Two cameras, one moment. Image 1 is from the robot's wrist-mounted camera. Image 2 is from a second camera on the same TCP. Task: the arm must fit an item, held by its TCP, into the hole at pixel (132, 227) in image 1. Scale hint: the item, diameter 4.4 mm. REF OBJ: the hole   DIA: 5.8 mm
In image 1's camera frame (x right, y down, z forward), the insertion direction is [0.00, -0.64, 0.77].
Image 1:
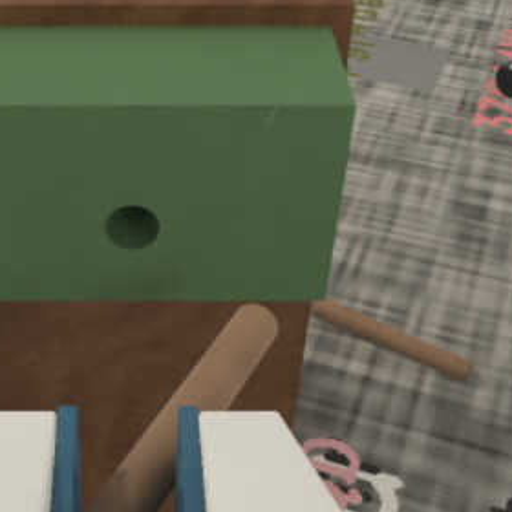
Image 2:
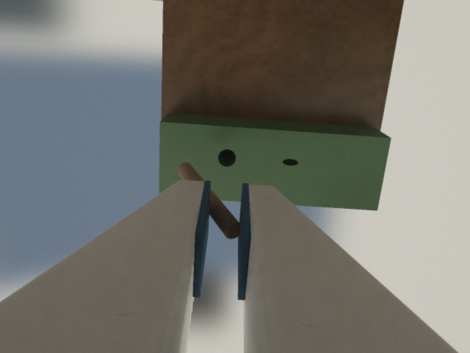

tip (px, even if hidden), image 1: (257, 321)
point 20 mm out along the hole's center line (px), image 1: (132, 357)
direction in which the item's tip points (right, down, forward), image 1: [0.44, -0.46, 0.77]
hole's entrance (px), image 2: (227, 158)
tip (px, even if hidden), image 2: (184, 168)
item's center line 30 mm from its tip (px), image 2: (227, 223)
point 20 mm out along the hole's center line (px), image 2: (225, 177)
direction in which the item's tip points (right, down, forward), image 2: [-0.43, -0.44, 0.79]
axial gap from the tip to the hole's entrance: 14.9 mm
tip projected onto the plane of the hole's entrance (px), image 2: (190, 155)
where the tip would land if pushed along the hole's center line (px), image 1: (244, 228)
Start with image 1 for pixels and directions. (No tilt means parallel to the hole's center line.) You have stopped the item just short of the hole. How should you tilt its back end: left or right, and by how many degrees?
Right, 25°
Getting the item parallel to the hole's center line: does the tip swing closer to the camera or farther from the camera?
closer
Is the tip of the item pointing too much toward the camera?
No
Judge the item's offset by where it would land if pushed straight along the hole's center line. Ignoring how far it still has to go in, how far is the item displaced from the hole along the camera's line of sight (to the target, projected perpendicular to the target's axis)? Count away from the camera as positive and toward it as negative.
+1.3 mm
